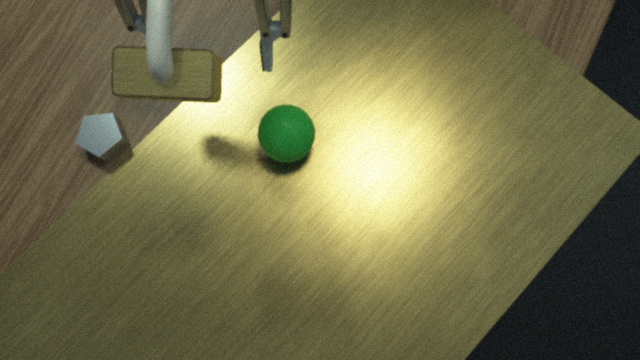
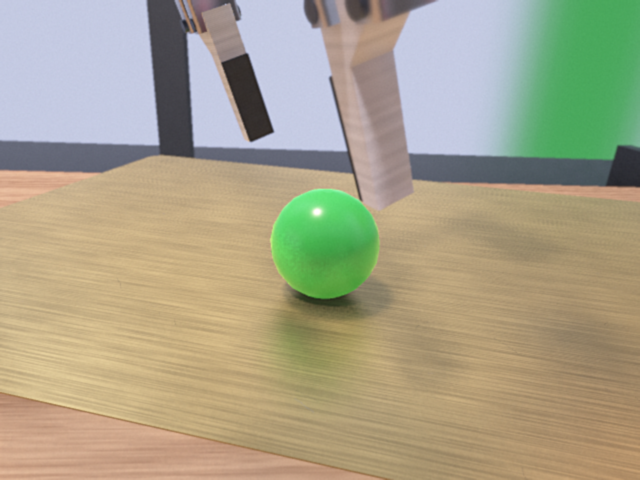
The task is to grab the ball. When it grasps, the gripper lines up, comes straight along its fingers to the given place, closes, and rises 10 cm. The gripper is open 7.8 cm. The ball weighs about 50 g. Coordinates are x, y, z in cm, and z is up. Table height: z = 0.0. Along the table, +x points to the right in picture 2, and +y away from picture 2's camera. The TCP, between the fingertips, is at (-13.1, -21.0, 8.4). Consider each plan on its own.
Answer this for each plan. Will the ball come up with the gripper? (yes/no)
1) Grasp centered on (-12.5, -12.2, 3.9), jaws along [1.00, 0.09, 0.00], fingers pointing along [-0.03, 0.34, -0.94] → no
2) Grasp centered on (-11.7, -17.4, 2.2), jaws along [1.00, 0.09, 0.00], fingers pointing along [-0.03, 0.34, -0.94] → no
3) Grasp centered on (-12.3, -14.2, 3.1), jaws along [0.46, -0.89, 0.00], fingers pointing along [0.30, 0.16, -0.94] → yes
